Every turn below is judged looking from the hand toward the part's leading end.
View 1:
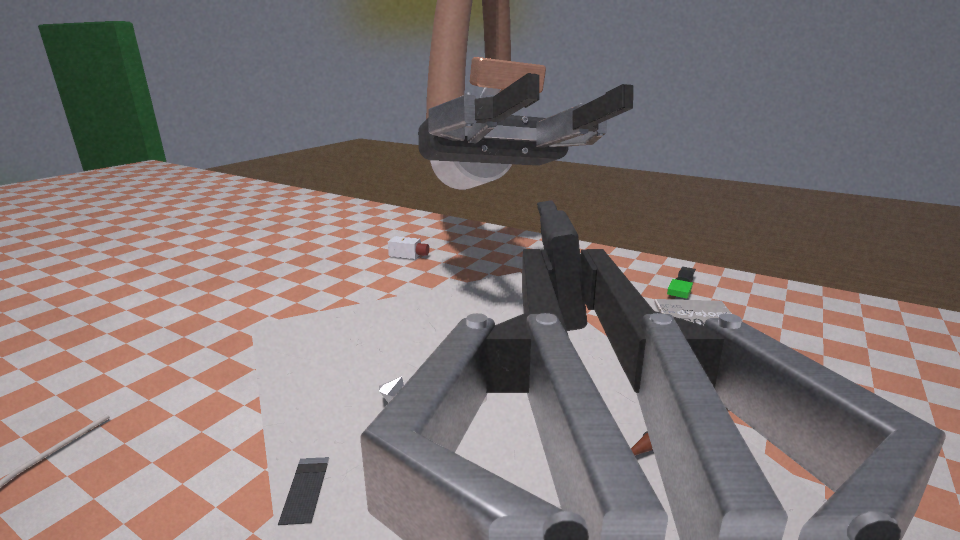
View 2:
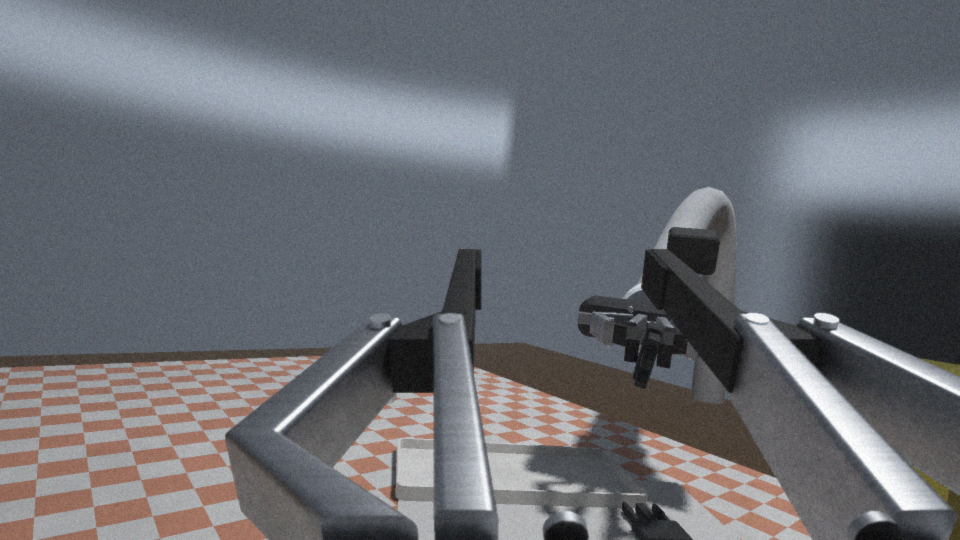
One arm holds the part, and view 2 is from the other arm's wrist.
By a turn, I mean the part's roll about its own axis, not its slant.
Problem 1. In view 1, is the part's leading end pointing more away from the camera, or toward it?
away
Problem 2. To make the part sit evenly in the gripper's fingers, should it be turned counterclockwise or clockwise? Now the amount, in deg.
clockwise, 10°
